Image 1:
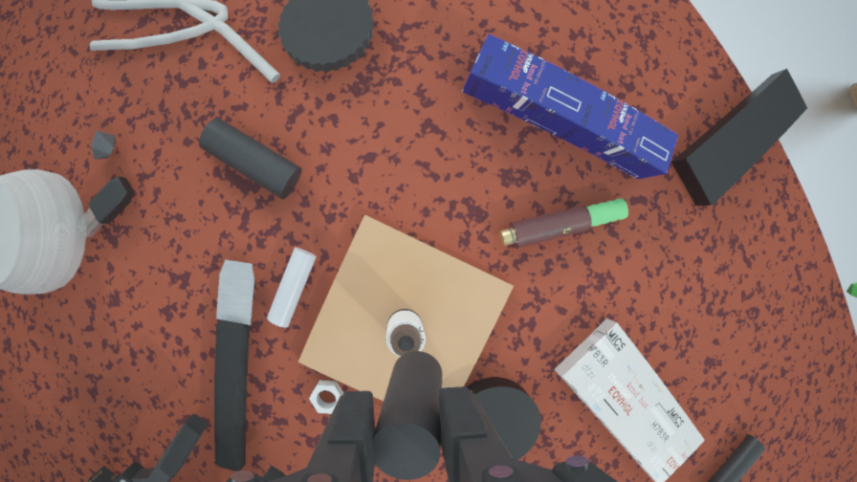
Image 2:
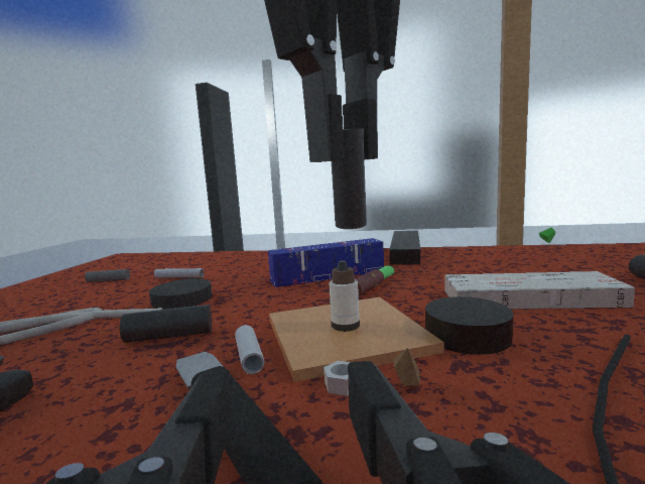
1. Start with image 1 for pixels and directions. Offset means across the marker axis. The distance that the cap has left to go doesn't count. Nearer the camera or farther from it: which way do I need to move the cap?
Nearer the camera.
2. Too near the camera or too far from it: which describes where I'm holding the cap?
Too far from it.
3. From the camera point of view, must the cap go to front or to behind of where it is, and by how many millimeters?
To front, 5.4 mm
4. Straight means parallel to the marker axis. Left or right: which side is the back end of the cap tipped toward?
Left
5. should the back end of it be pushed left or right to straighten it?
right
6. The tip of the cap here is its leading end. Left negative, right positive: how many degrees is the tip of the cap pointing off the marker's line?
6.4°
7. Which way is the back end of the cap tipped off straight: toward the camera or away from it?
The back end is tipped away from the camera.
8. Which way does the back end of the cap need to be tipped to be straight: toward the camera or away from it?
The back end needs to be tipped toward the camera.
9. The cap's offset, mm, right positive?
3.3 mm
